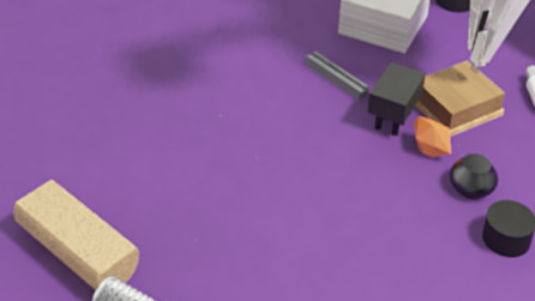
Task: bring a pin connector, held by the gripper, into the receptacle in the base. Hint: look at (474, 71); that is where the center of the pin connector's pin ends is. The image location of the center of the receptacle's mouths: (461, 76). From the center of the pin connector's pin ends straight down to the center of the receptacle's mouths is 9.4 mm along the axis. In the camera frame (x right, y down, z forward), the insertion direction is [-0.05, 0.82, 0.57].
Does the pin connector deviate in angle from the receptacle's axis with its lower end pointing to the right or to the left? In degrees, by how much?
5° left
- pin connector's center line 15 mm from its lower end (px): (480, 53)
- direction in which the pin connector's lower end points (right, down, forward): [-0.15, 0.85, 0.51]
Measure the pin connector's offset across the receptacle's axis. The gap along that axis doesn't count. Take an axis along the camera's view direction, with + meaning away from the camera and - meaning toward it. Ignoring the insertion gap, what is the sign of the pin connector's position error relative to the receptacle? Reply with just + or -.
-
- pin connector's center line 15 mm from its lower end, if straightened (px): (478, 54)
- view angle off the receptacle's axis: 52°
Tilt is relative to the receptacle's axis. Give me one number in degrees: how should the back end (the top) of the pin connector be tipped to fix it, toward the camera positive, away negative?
+6°
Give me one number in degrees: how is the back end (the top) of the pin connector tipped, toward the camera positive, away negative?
-6°
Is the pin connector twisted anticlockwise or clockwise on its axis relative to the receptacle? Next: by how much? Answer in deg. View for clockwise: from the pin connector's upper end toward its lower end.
Hard to tell from this view: probably between 51° clockwise and 2° anticlockwise. I'd look again from closer, or from another side.
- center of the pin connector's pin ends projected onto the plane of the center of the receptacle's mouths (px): (472, 82)
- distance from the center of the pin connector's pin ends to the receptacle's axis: 9.0 mm
